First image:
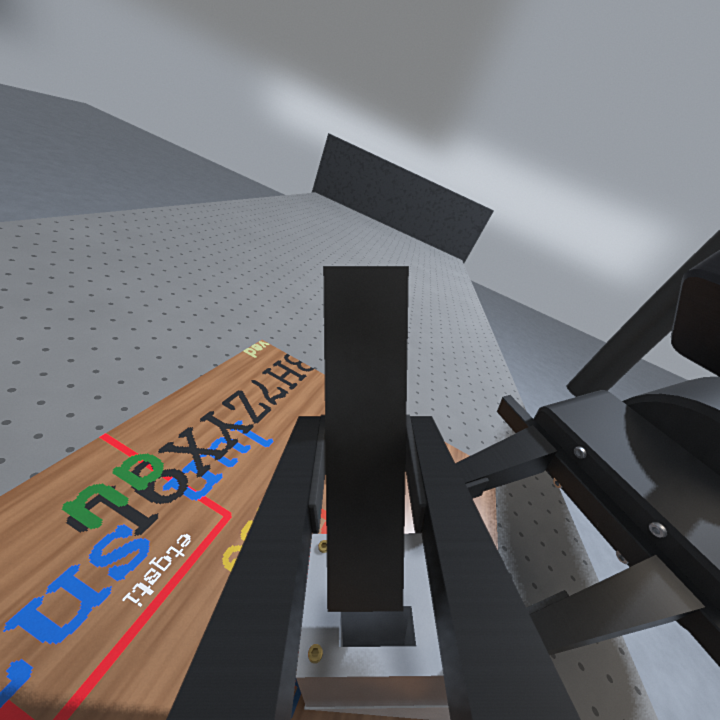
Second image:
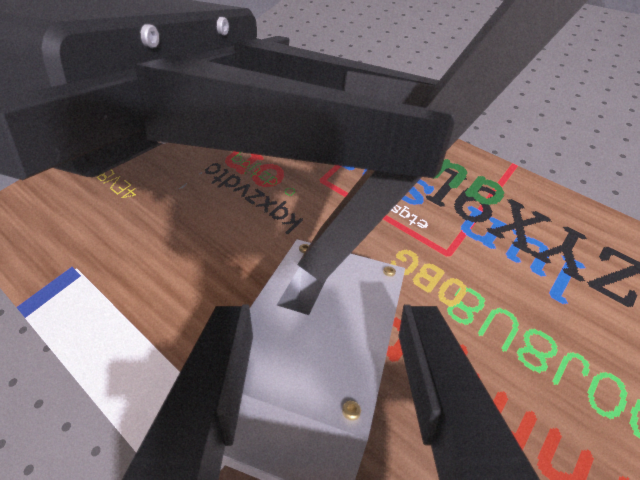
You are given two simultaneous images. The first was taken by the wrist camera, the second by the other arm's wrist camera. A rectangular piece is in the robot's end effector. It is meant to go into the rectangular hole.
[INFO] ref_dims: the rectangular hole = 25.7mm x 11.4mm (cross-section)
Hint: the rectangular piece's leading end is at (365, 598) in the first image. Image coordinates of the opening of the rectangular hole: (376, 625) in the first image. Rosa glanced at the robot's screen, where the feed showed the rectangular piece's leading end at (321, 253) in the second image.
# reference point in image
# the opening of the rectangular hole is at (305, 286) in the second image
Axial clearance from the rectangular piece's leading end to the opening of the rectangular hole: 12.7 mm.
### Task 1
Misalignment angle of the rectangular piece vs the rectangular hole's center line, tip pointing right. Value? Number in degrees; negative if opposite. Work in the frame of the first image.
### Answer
2
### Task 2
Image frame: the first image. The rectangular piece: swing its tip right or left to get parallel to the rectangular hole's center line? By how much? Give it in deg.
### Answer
Left, 2 degrees
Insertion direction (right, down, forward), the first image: [0.00, 0.84, 0.55]
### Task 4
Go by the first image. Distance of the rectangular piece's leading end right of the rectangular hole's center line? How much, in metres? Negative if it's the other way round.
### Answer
-0.004
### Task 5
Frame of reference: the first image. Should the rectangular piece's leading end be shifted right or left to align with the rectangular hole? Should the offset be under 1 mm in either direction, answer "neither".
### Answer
Right
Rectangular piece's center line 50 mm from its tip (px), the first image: (365, 454)
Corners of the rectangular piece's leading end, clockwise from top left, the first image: (330, 586), (399, 586), (403, 611), (327, 611)
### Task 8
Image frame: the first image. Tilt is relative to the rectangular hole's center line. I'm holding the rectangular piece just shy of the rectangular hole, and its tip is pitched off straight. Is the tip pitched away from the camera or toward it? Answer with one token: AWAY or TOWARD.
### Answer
TOWARD
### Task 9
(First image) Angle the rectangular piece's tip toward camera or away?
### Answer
away
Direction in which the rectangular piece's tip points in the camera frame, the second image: [-0.51, 0.62, 0.59]
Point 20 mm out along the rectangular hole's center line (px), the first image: (378, 600)
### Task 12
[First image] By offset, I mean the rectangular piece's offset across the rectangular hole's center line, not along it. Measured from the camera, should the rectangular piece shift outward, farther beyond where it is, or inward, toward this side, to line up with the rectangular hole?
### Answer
Inward
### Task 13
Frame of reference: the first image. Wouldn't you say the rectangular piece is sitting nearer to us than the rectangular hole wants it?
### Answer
No
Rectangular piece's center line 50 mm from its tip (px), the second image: (419, 139)
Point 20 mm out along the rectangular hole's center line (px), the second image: (310, 239)
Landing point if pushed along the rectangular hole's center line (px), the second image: (317, 281)
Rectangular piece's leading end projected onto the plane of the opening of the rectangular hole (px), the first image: (364, 614)
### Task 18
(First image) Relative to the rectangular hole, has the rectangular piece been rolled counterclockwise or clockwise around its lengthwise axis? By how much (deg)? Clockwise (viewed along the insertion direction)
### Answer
0 degrees
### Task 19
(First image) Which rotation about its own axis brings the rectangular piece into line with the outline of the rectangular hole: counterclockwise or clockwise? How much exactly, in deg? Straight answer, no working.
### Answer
0 degrees
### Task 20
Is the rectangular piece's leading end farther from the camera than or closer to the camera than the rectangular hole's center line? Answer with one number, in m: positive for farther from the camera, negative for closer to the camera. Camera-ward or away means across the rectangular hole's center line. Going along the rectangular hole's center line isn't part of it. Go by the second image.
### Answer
0.003
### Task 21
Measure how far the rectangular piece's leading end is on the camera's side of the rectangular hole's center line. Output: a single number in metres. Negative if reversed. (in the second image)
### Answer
-0.003
